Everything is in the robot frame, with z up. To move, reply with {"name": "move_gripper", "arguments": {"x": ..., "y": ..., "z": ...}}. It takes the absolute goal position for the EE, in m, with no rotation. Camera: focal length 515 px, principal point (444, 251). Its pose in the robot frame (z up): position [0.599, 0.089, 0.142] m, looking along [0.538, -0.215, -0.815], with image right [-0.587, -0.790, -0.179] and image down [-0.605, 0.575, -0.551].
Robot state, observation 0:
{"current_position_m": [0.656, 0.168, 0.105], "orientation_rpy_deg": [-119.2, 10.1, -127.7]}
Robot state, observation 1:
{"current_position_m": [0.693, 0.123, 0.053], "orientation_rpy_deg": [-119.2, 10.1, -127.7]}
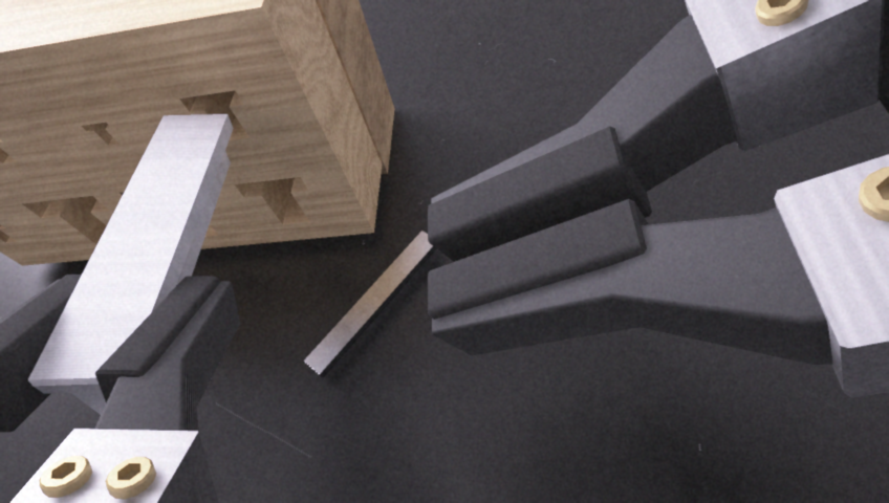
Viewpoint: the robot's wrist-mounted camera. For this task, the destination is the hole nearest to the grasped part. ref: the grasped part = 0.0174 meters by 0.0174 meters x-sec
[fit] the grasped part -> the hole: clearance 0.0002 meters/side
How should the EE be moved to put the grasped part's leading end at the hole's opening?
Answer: {"name": "move_gripper", "arguments": {"x": 0.701, "y": 0.116, "z": 0.051}}
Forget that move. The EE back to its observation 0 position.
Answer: {"name": "move_gripper", "arguments": {"x": 0.656, "y": 0.168, "z": 0.105}}
